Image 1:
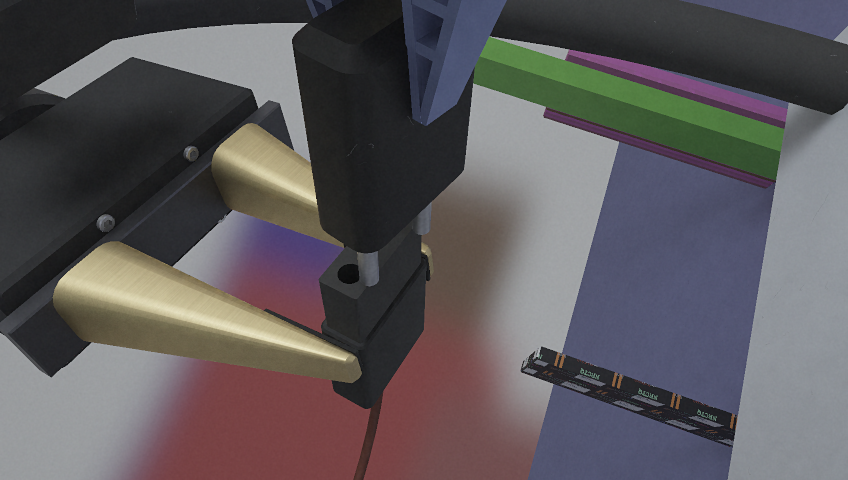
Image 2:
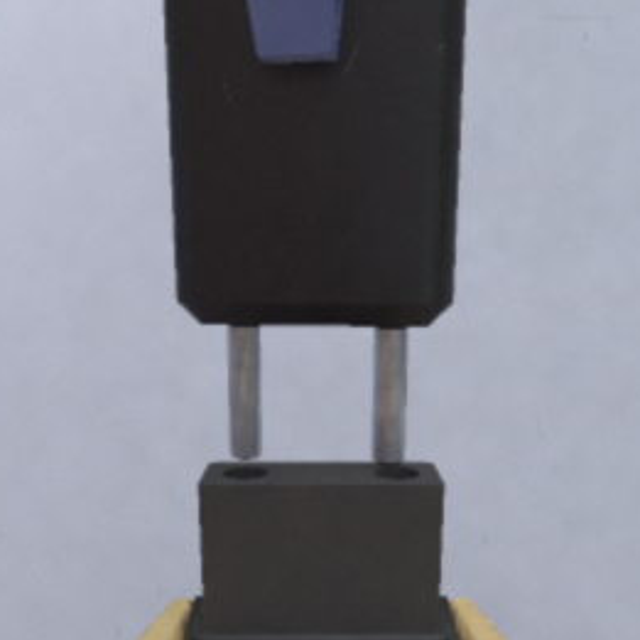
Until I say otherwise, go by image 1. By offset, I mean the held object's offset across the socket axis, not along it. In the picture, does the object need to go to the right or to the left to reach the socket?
It needs to go to the left.
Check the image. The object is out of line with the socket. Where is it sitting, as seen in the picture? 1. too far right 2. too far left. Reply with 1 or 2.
1
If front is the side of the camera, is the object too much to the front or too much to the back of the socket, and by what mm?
Too much to the front, 3 mm.
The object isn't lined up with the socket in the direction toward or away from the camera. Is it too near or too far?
Too near
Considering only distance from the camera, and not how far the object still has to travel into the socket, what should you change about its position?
Move it farther from the camera
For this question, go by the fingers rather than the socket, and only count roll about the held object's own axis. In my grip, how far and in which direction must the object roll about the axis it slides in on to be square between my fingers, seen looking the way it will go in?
4° clockwise
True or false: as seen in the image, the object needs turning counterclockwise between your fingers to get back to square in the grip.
False
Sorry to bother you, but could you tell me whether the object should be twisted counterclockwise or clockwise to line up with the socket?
Counterclockwise
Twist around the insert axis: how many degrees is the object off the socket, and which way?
8°, clockwise
